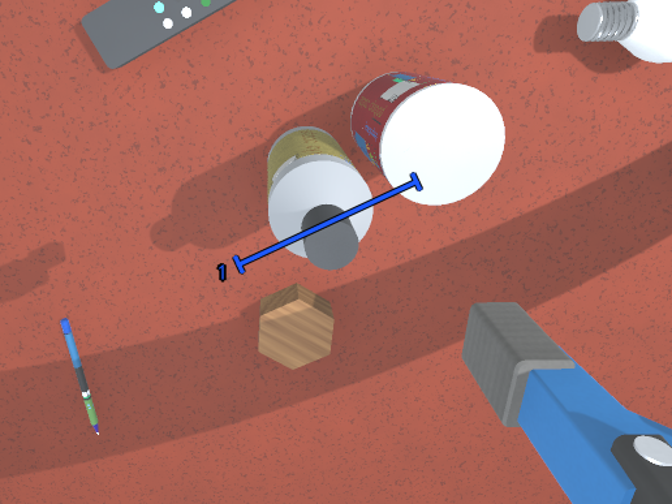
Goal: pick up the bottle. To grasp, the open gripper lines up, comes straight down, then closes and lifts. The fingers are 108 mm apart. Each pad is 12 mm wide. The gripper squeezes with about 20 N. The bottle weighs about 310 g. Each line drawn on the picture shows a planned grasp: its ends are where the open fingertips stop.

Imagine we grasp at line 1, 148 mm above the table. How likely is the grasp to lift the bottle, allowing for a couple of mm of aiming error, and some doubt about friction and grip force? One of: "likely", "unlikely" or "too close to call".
likely
